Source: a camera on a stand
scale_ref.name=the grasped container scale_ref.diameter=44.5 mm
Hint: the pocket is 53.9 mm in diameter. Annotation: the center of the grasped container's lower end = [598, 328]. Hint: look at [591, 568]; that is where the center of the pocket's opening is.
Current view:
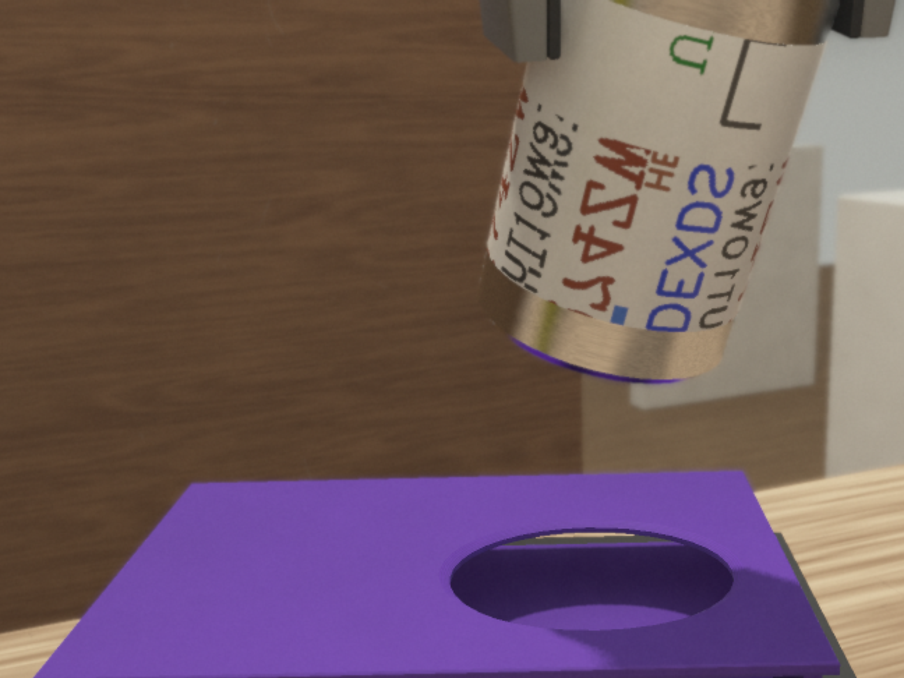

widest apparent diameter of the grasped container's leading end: 230 px
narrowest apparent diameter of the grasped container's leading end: 88 px
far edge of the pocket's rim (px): [590, 522]
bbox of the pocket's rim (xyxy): [449, 522, 733, 625]
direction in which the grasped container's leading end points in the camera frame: [-0.22, 0.84, 0.50]
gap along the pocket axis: 47.0 mm
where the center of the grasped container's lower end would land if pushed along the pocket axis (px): [601, 577]
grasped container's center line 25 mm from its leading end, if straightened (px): [597, 183]
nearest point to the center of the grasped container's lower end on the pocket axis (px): [587, 323]
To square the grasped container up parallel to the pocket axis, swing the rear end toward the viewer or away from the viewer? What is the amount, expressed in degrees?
12 deg away
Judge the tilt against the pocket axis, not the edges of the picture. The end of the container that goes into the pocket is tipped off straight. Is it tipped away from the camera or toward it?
away
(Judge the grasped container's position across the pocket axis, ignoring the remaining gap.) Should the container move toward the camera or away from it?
away
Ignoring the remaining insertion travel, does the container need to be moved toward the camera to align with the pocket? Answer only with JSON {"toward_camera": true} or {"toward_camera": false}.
{"toward_camera": false}
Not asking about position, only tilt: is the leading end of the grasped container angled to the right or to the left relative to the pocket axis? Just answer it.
left
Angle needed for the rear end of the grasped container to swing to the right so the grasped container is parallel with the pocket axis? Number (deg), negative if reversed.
-15
